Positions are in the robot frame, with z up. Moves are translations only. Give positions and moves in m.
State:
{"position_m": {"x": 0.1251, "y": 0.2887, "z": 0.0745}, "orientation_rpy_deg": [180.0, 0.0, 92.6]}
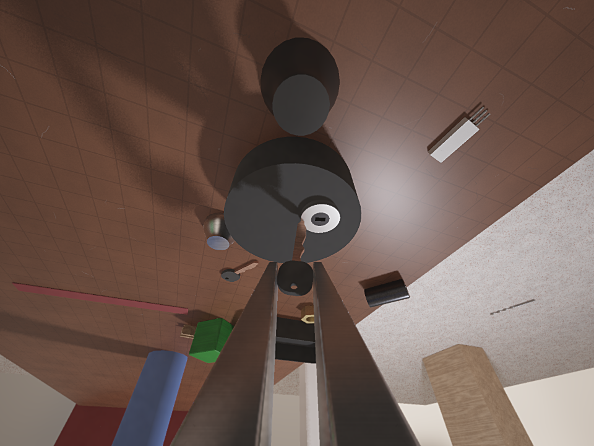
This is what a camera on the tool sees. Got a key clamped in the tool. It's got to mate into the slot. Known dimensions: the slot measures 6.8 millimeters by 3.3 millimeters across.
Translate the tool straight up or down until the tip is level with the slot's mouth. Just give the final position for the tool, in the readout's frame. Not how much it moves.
{"x": 0.1251, "y": 0.2887, "z": 0.0742}
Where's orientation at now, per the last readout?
[180.0, 0.0, 92.6]
